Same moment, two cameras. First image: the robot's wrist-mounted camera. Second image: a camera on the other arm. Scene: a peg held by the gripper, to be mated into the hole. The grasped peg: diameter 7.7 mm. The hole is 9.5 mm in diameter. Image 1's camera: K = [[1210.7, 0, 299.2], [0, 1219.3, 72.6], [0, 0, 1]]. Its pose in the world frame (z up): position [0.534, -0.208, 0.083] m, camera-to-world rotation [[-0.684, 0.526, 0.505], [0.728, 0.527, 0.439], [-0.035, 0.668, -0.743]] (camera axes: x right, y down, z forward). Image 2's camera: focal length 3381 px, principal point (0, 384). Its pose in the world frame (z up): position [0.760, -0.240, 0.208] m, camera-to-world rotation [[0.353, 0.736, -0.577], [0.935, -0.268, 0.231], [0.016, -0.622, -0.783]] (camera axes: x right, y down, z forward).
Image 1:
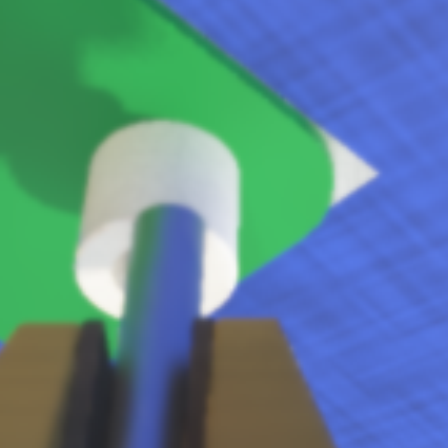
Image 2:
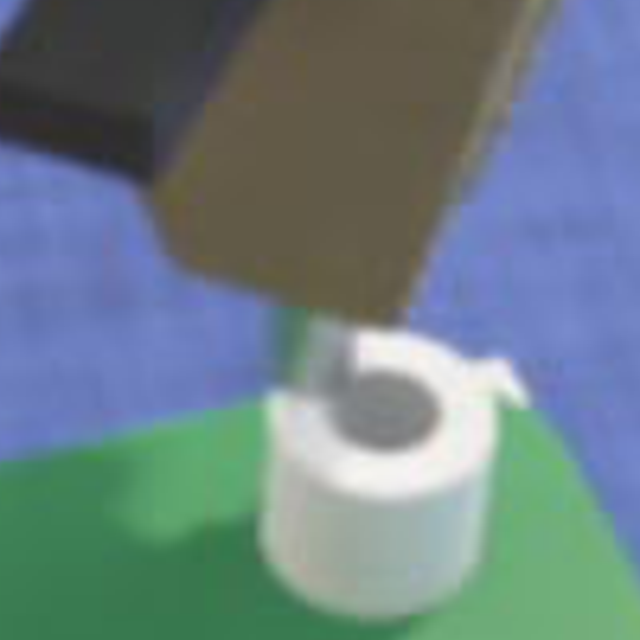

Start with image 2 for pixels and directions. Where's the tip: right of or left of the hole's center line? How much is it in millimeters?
left, 6.0 mm
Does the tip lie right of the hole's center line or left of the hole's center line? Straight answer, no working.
left
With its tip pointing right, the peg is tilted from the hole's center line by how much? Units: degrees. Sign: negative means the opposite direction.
+1
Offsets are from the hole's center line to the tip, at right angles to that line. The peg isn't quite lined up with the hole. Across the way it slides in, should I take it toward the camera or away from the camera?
toward
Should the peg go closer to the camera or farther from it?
Closer
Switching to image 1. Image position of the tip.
(169, 230)
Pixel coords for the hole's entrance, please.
(155, 274)
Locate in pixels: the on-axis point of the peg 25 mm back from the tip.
(149, 438)
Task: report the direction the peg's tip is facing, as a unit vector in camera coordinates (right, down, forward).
[-0.01, -0.61, 0.79]
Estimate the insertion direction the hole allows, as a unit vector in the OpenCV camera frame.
[-0.02, -0.63, 0.78]
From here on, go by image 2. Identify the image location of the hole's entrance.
(383, 410)
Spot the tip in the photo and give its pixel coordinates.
(310, 363)
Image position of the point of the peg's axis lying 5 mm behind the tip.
(313, 319)
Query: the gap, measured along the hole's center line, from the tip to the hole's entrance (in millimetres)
0.2 mm
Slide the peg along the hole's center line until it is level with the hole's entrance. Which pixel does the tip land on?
(310, 365)
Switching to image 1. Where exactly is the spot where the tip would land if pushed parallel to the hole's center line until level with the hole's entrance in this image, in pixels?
(170, 229)
